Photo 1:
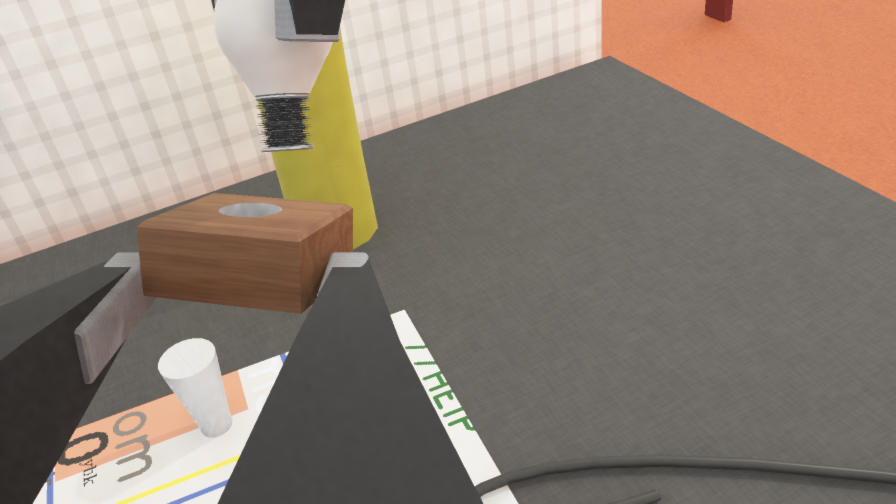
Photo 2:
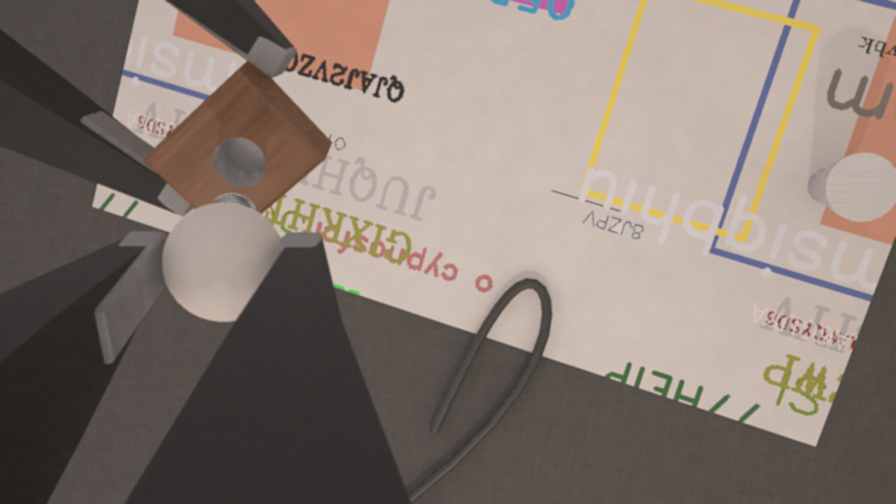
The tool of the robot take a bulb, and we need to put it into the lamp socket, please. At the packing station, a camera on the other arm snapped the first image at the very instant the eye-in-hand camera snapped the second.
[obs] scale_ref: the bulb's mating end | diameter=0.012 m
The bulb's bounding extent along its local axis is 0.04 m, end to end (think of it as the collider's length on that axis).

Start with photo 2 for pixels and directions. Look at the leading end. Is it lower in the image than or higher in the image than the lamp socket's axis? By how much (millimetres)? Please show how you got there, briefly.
Leading end at (233, 214), lamp socket at (239, 162)
Gap along the axis ≈ 12.2 mm
Pushed straight in, it lands at (244, 196)
Its miss has a component of 34.0 px toward the bottom of the picture
Scale that way ≈ 3.73 px/mm
Offset = 34.0 / 3.73 = 9.1 mm
So: 9.1 mm lower
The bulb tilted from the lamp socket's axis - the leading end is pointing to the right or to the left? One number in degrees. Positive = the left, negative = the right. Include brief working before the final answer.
Leading end at (233, 214)
30 mm back along its center line: (224, 268)
If it were straight, that would be at (199, 268)
The difference has a component of 24.1 px to the right
At about 4.79 px/mm, that's 24.1 / 4.79 = 5.0 mm
Its back end leans asin(5.0 / 30) = 10° that way, so its leading end points to the left
So: 10
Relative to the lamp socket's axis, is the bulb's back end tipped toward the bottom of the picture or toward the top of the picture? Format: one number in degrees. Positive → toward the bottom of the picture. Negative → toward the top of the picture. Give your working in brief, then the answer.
Leading end at (233, 214)
30 mm back along its center line: (224, 268)
If it were straight, that would be at (199, 268)
The difference has a component of 0.9 px toward the bottom of the picture
At about 4.34 px/mm, that's 0.9 / 4.34 = 0.2 mm
Its back end leans asin(0.2 / 30) = 0° that way
So: 0
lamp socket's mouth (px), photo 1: (250, 209)
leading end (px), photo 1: (287, 150)
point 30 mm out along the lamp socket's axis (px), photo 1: (244, 68)
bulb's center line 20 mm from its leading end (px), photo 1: (278, 57)
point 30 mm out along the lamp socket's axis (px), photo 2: (208, 206)
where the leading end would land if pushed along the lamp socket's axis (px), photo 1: (288, 204)
